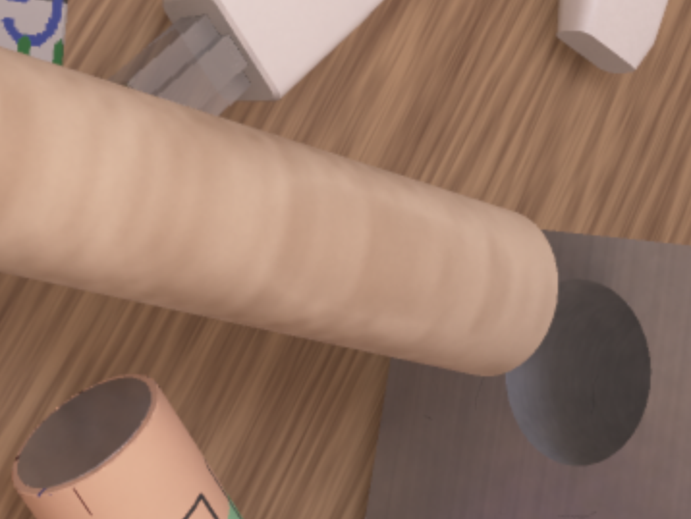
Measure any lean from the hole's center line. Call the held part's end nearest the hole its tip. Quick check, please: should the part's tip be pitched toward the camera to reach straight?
Yes

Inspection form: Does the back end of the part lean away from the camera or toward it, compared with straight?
The back end leans 2° toward the camera.

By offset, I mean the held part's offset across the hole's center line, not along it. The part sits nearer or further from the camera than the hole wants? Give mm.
Further, 9.2 mm.

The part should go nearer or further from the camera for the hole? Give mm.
Nearer, 9.2 mm.

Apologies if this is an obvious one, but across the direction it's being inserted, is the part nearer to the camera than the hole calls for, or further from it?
further

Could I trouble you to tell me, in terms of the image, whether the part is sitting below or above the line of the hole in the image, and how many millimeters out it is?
Above, 8.0 mm

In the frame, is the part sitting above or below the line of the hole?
Above

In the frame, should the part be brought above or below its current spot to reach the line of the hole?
Below

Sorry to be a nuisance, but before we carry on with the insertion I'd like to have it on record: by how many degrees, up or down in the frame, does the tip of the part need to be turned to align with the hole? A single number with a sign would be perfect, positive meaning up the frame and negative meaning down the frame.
+3°

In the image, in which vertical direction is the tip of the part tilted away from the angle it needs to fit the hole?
Down

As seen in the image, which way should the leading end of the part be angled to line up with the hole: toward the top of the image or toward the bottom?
top
